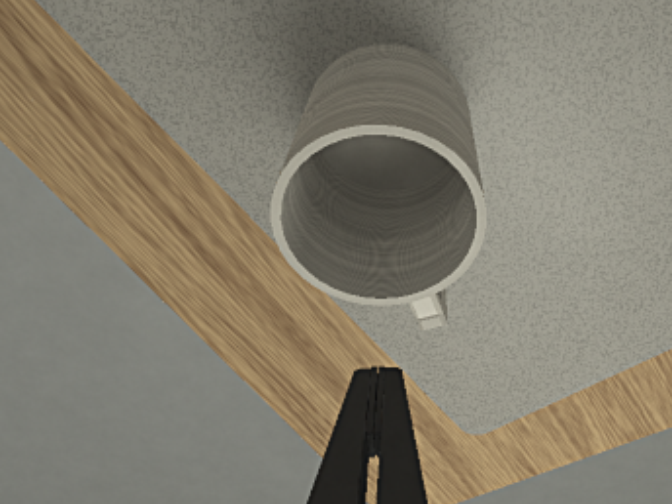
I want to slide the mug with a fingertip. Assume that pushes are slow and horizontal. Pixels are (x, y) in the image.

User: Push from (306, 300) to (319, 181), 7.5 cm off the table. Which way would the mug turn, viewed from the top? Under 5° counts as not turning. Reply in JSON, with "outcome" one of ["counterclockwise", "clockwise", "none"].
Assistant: {"outcome": "clockwise"}
